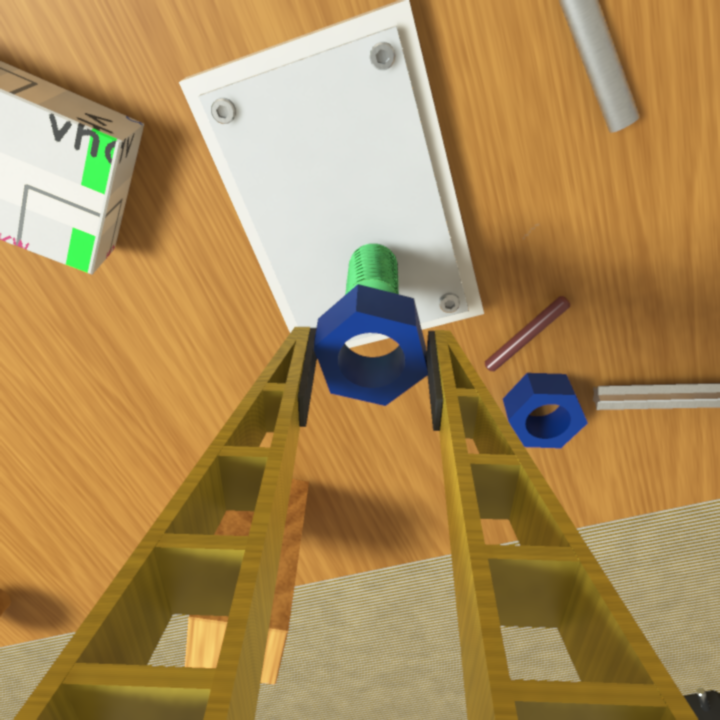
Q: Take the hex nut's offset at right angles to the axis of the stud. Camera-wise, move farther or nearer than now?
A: Farther
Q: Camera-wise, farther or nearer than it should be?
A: Nearer
